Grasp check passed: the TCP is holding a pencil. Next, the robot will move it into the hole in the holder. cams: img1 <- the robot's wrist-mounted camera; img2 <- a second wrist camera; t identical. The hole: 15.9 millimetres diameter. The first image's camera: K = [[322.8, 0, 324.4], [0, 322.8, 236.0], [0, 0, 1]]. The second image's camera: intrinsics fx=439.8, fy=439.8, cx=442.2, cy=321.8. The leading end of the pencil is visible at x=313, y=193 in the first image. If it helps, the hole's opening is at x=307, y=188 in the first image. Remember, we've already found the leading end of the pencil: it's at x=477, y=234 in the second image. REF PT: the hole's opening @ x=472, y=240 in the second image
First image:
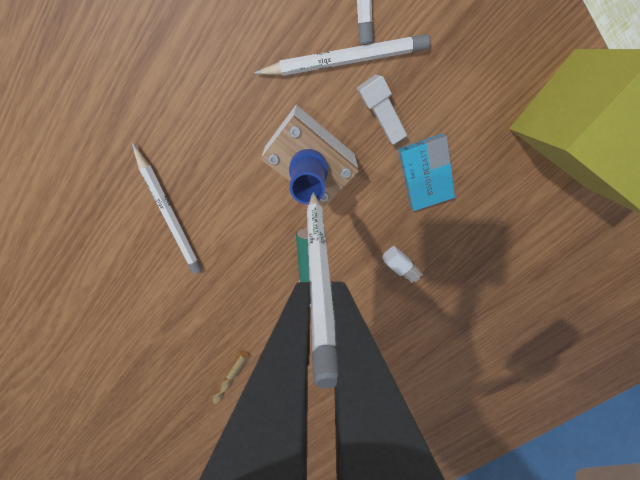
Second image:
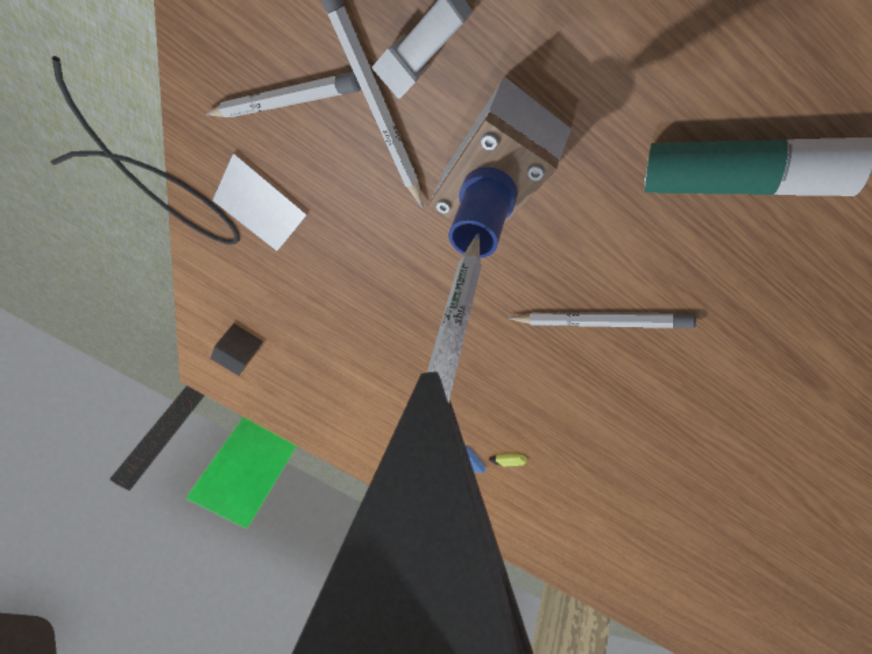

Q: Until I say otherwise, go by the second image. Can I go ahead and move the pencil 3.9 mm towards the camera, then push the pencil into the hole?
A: Not yet. That move goes the wrong way. Tilt the pencil's back end 2.6 degrees left and 4.4 degrees away from the camera, pivoting on its leading end. Move the pencil 3.9 mm away from the camera. Then slide it straight in.
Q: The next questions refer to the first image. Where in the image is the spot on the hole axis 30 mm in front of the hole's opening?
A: x=305, y=218
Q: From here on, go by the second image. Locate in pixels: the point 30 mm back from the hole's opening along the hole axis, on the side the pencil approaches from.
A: x=451, y=301
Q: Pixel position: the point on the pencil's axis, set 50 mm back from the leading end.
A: x=449, y=342
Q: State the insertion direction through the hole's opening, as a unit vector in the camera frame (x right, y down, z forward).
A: [0.28, -0.79, 0.55]
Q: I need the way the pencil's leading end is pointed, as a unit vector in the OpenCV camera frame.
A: [0.22, -0.76, 0.61]
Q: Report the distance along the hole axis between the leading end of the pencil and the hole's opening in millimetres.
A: 0.2 mm
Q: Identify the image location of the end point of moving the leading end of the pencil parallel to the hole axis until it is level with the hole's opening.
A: x=478, y=233
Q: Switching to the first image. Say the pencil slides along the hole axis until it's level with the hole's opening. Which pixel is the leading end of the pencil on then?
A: x=313, y=193
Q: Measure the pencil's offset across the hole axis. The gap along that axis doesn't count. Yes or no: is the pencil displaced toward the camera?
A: No
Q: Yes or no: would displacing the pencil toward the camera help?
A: Yes
